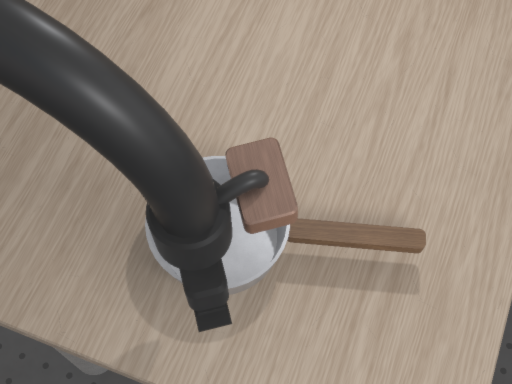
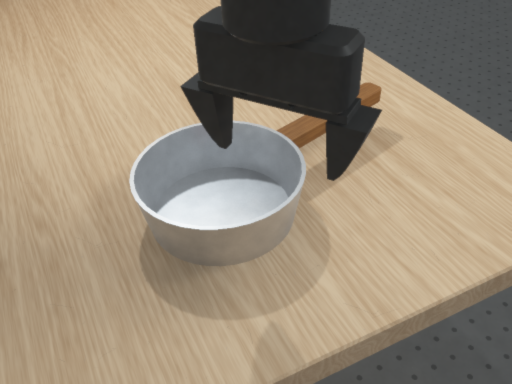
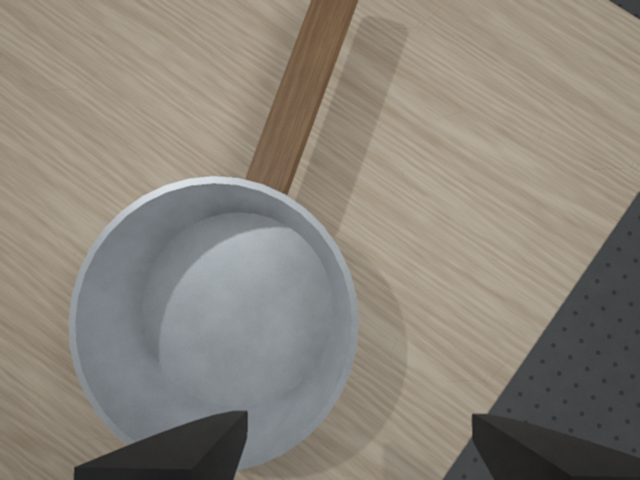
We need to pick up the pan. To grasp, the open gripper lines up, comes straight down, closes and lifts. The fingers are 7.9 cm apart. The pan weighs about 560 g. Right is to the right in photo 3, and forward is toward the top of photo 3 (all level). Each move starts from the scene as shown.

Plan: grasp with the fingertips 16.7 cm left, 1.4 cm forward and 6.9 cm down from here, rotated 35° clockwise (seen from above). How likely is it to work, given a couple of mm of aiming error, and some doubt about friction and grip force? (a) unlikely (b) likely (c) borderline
a

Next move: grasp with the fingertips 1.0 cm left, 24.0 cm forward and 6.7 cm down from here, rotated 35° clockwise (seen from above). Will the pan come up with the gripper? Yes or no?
No

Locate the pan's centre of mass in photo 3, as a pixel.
(236, 295)

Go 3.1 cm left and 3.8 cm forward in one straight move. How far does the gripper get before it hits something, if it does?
All the way

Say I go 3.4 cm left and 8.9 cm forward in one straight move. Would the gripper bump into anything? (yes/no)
no
